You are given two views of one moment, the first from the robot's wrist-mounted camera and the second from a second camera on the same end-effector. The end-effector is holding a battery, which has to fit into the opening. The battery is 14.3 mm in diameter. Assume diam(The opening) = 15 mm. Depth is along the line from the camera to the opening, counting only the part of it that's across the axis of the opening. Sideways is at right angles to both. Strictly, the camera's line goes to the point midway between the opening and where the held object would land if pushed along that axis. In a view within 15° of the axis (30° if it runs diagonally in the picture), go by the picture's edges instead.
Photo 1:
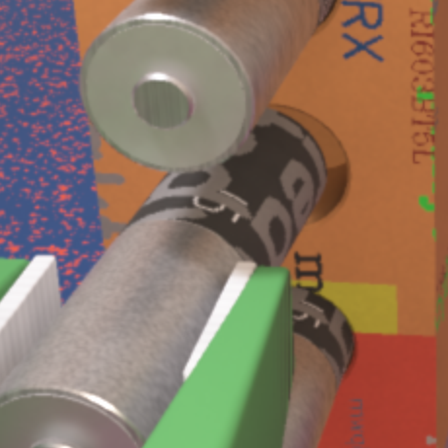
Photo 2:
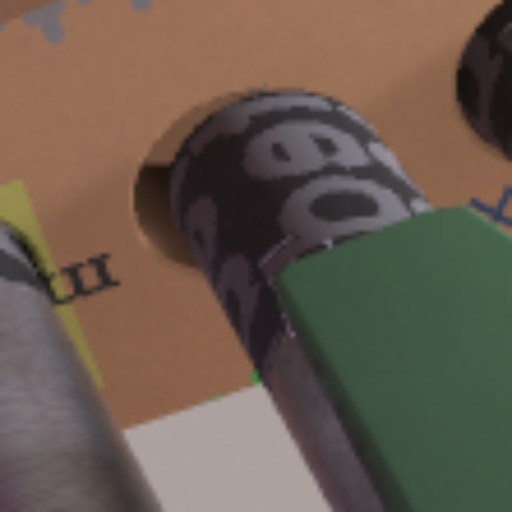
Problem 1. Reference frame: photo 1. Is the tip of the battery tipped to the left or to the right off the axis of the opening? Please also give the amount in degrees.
right, 2°

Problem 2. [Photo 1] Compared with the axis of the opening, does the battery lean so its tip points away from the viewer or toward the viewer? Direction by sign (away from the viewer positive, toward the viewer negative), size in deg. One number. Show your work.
If it were straight, the battery would be seen about 29° from end-on
It's seen about 34° from end-on
Its back end leans 34 - 29 = 5° away from the viewer, so its tip points toward the viewer
Final answer: -5

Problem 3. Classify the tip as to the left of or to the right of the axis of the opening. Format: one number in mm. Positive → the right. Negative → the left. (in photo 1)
-1.8

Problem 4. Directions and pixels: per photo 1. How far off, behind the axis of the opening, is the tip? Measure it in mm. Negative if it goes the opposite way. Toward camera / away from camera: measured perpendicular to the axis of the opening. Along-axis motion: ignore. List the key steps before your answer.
Photo 1: tip at [262, 162], opening at [278, 170]
Photo 2: tip at [273, 178], opening at [244, 187]
Let g be the gap along the axis, d the offset away from photo 1's camera, and s the offset to the right in photo 1
s ≈ -1.8 mm
In photo 1 it looks 0.0 mm out along the axis: 0.48 g + 0.87 d + 0.01 s = 0.0
In photo 2 it looks 0.5 mm out along the axis: 0.6 g - 0.54 d + 0.59 s = 0.5
Solving: g = 1.8 mm, d = -0.9 mm
Final answer: -0.9
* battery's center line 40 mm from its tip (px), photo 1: [113, 383]
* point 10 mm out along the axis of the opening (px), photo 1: [255, 211]
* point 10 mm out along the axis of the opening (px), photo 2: [300, 263]
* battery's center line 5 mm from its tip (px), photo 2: [296, 213]
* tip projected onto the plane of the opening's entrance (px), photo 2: [264, 166]
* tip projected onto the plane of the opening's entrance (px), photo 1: [266, 155]

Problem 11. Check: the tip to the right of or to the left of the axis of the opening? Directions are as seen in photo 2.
right
